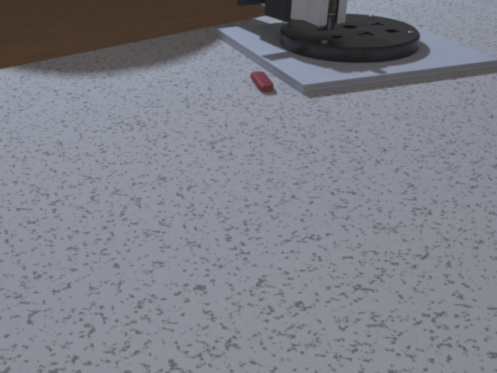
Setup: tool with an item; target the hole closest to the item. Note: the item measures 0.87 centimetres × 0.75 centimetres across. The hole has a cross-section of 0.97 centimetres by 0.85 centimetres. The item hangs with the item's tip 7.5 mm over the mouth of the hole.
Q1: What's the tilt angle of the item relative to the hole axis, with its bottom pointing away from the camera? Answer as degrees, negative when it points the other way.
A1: +3
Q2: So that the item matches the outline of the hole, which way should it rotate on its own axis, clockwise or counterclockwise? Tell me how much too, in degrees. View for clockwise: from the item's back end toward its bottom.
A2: Unclear from this view: somewhere between 35 degrees clockwise and 8 degrees counterclockwise. I'd look again from closer, or from another side.
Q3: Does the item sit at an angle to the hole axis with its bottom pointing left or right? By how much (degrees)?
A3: left, 3 degrees
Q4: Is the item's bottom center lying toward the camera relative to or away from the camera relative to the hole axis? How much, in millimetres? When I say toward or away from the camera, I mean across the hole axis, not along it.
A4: Unclear from this view: probably between 9.0 mm toward and 5.0 mm away. A closer look or another angle would help.
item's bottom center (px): (328, 28)
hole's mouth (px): (336, 36)
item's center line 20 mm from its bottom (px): (331, 3)
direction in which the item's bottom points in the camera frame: [-0.05, 0.87, 0.49]
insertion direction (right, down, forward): [-0.01, 0.90, 0.43]
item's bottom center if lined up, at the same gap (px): (336, 27)
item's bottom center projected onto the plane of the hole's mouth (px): (328, 37)
